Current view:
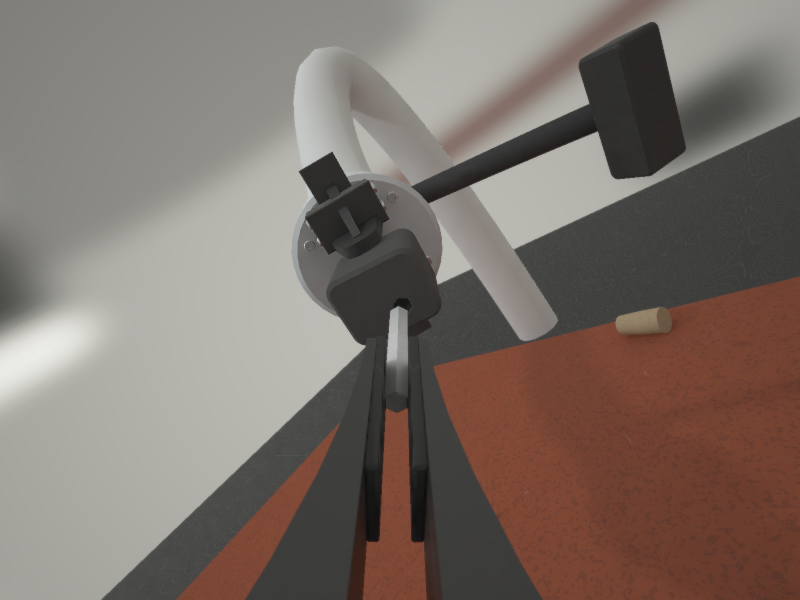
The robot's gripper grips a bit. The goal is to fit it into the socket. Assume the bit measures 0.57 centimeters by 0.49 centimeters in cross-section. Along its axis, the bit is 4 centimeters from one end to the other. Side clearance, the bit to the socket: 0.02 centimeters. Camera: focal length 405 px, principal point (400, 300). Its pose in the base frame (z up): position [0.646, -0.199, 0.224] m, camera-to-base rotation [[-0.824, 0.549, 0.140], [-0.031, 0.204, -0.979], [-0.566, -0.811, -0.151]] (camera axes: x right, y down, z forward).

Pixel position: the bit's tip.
(399, 314)
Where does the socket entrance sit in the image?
(402, 306)
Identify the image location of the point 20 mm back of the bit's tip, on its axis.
(397, 351)
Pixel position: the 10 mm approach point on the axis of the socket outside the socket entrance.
(403, 320)
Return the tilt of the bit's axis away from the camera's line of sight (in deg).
28
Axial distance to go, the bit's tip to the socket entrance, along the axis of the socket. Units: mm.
9.7 mm
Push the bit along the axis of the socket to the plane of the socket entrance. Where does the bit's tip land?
(399, 300)
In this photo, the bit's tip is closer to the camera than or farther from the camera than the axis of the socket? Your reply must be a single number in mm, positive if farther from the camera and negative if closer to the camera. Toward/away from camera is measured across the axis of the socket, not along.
-2.0
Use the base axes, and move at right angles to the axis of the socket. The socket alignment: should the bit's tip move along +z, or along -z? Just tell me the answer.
-z
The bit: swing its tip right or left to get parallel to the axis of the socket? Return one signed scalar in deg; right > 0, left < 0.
-1
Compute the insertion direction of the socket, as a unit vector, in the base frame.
[-0.10, -0.97, 0.20]
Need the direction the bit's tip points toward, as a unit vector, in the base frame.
[-0.12, -0.97, 0.21]
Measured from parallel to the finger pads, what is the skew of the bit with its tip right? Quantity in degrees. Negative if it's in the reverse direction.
1
